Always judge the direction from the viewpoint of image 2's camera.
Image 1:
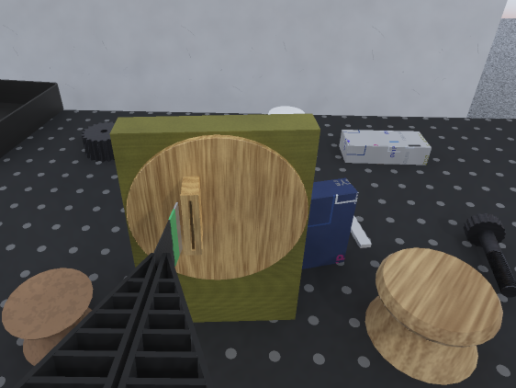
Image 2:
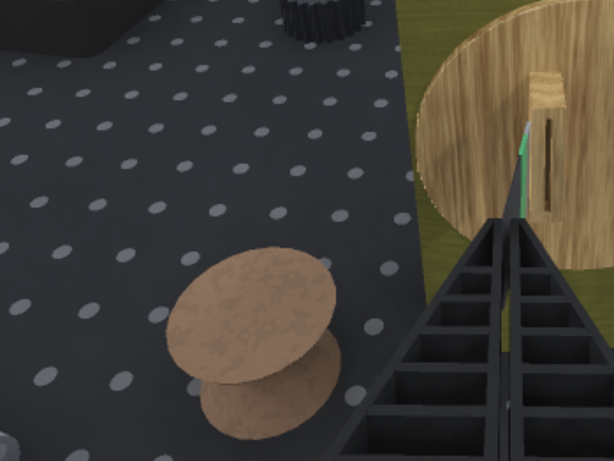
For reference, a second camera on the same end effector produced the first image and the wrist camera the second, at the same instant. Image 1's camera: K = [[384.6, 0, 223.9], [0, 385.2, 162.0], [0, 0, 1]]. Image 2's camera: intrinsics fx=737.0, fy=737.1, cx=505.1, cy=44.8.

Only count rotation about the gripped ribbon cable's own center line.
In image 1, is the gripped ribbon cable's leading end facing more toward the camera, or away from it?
Away
